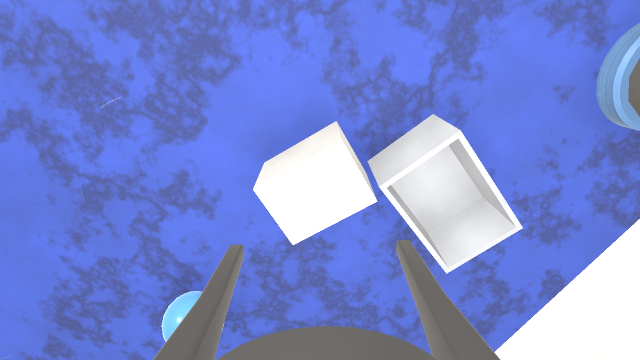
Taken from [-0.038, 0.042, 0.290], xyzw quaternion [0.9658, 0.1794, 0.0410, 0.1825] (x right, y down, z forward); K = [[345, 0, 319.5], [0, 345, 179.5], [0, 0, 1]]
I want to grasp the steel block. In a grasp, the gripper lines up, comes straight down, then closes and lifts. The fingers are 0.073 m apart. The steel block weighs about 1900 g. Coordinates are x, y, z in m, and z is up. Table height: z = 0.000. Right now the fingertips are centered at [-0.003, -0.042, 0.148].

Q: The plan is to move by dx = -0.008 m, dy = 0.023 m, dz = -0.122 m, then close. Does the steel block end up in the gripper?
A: No

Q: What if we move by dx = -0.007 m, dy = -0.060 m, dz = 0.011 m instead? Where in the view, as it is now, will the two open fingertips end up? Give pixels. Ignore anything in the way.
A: [192, 353] and [337, 349]

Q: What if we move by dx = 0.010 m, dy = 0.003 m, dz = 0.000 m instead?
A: [266, 250] and [418, 246]
